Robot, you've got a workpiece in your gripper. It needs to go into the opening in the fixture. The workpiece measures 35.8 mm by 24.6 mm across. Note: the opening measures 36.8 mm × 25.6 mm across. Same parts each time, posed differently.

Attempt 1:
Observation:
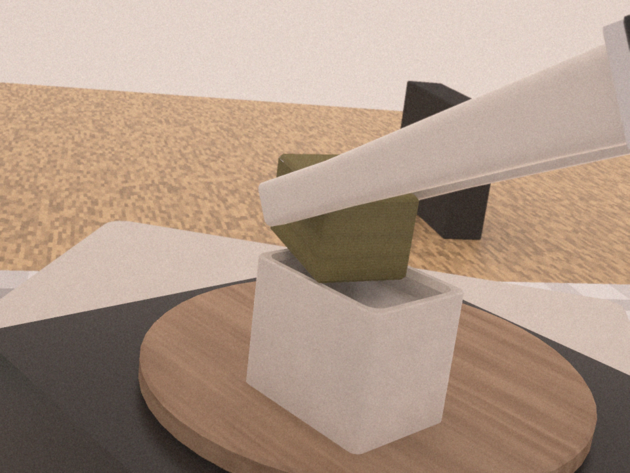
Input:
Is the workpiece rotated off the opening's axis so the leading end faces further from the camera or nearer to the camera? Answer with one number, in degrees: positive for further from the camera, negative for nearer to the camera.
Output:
3
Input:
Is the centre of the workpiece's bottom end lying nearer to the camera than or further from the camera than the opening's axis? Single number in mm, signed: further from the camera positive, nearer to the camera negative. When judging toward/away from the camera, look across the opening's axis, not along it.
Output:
8.0
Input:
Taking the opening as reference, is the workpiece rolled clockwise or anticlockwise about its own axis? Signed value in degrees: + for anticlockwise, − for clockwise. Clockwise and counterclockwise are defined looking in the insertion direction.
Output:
-20
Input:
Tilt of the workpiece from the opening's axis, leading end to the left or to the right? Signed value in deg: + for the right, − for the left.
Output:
-1
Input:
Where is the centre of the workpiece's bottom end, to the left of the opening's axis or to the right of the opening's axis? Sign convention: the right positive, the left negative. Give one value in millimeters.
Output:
-6.9
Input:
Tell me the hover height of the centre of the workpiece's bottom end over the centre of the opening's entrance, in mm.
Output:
1.1 mm

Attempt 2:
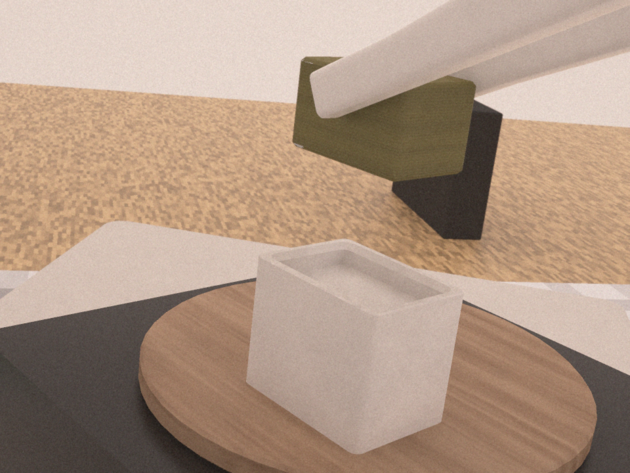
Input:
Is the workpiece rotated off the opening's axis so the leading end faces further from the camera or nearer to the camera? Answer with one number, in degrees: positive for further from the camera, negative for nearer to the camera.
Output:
0
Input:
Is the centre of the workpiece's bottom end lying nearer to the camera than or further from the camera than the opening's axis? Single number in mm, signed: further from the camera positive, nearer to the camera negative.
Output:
0.0
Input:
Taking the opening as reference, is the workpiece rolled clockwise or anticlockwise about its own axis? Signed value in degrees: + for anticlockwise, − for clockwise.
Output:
0
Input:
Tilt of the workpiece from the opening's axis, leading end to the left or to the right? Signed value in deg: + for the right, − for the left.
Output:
0
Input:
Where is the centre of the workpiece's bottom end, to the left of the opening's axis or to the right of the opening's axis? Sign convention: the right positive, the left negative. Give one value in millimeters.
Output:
0.0
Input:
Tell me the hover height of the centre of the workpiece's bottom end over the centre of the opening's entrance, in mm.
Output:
29.3 mm

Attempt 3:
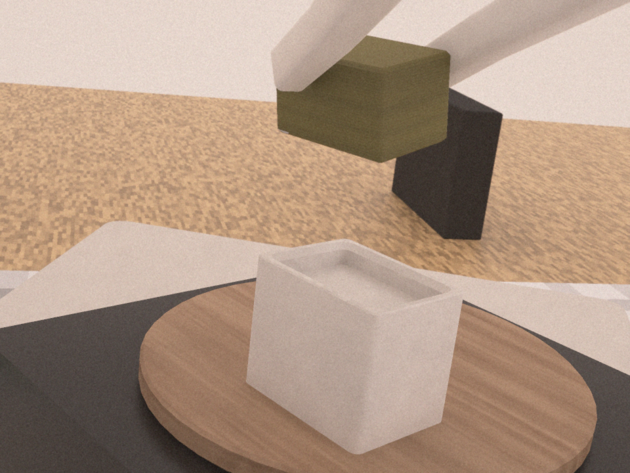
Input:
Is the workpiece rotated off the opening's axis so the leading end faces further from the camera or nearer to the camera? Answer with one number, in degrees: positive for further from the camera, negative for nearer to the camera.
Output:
7
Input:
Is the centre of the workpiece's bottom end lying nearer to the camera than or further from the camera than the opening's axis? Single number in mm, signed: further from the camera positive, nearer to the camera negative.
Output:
5.7
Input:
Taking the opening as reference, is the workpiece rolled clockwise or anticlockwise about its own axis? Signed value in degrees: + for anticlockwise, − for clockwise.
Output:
3
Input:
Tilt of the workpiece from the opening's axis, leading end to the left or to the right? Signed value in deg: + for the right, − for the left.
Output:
7
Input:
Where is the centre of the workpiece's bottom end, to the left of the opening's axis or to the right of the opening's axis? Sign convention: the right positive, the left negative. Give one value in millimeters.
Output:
-4.3
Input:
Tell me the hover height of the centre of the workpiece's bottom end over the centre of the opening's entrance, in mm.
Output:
33.3 mm
